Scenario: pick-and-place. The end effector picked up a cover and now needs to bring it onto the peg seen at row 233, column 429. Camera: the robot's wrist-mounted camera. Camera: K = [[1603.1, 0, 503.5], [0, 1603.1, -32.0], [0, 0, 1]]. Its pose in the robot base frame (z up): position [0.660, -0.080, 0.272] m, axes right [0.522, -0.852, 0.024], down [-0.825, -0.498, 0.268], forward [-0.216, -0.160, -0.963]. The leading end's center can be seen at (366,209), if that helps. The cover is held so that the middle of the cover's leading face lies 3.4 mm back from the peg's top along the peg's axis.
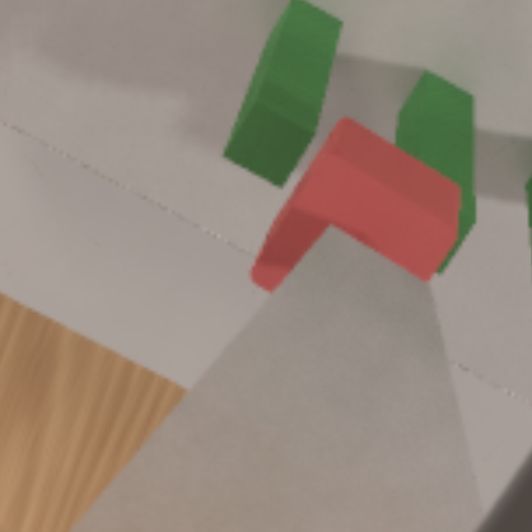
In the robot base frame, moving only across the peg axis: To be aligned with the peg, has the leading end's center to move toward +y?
no
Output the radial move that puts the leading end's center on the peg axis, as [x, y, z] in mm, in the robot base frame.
[-0.3, -8.3, 0.0]
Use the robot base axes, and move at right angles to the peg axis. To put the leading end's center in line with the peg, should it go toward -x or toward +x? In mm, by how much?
-x, 0.3 mm
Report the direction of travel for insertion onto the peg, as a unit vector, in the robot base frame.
[0.00, 0.00, -1.00]
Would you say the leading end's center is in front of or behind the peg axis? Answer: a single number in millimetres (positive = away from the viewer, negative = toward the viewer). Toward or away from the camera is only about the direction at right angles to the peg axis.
-3.9
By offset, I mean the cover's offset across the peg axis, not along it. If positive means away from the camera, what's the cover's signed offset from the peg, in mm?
-3.9 mm
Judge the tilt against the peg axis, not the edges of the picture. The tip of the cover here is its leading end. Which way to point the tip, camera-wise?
Toward the camera.
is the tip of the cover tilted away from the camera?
yes
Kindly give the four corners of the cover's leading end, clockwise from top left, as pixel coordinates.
(343,112), (465,188), (388,304), (267,229)
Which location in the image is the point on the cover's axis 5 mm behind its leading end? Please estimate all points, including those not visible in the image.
(362,223)
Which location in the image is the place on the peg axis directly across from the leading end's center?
(428,246)
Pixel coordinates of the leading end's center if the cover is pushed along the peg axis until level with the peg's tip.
(368,196)
